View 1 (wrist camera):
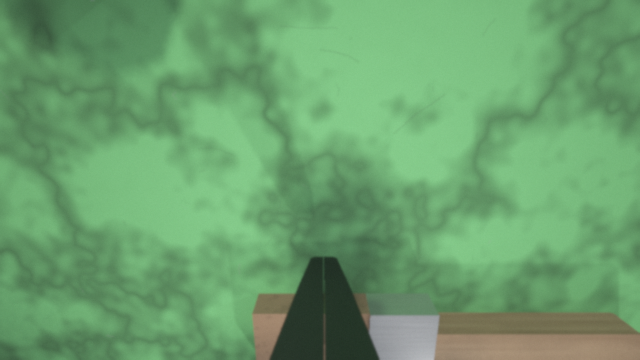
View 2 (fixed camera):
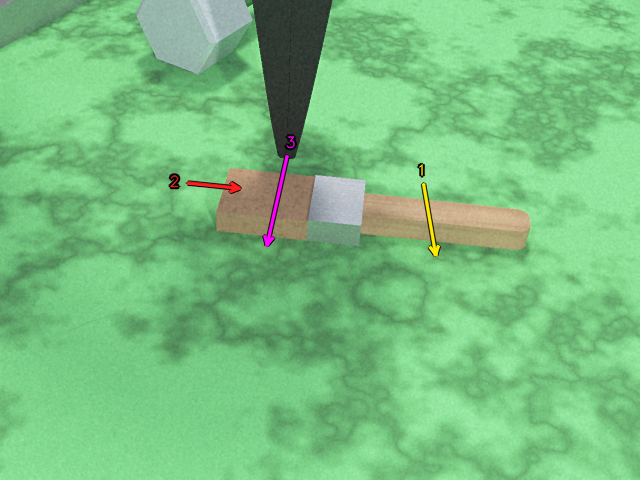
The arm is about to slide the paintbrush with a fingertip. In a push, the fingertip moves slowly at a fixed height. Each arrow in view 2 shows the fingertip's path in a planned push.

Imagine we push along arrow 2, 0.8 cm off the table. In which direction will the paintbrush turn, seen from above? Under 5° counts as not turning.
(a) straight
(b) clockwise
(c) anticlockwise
a
